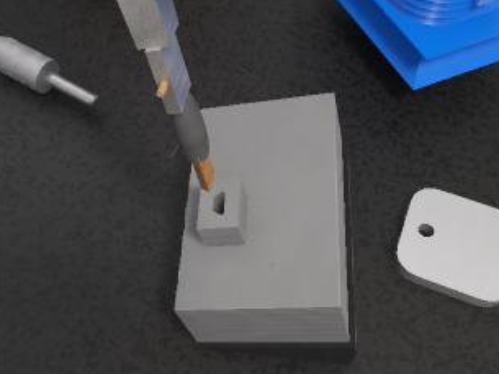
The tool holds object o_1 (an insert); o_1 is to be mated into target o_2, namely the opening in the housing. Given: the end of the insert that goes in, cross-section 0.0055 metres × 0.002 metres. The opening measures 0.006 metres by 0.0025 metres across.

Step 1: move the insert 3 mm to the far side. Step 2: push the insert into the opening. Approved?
Not yet. Swing the insert's back end 4° left and 9° to the near side, pivoting on its tip. Twist it 4° counterclockwise, as seen from its back end. Then make that move, and push it straight in.
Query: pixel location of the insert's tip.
(207, 182)
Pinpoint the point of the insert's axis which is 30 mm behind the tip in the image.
(165, 57)
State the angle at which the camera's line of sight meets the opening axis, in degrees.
36°
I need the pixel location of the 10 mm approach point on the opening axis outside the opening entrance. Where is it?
(206, 176)
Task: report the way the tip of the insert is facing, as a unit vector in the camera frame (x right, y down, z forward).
[0.28, 0.67, 0.68]
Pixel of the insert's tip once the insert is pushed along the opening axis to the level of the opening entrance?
(221, 212)
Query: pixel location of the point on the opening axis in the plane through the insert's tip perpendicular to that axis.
(204, 172)
